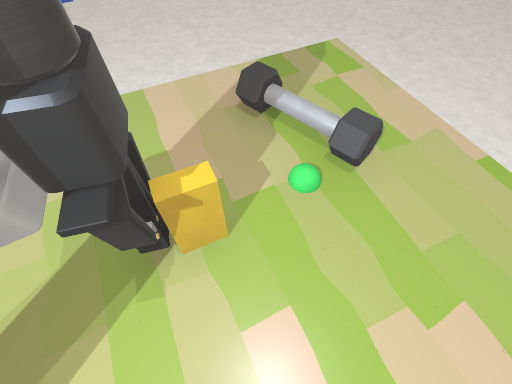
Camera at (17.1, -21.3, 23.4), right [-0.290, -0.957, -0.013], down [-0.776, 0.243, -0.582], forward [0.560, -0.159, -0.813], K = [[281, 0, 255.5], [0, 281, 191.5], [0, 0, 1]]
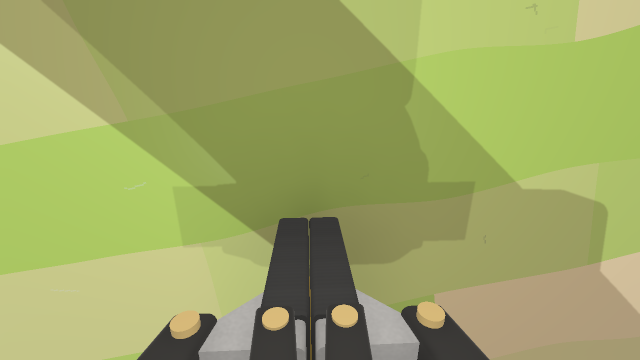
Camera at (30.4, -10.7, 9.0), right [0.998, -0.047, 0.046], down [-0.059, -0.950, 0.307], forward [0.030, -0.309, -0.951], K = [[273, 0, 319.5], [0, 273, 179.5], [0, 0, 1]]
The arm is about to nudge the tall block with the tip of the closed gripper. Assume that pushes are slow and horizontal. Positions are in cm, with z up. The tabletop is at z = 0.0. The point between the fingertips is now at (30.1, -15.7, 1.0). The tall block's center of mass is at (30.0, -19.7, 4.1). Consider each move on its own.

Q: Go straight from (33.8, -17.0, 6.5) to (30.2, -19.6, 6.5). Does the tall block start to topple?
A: Yes

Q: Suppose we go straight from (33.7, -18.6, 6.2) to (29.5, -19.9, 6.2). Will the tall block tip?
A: Yes
